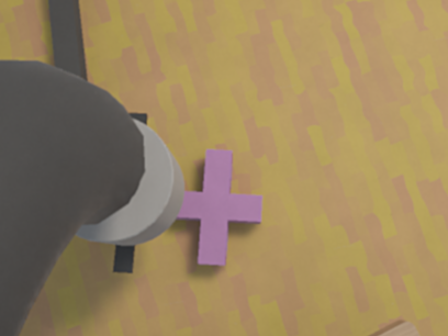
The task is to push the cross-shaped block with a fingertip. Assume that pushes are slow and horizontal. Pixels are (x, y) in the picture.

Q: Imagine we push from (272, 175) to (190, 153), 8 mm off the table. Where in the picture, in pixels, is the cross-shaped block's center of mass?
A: (216, 207)

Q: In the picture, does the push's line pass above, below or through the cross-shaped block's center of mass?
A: Above it

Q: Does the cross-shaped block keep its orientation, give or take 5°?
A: No
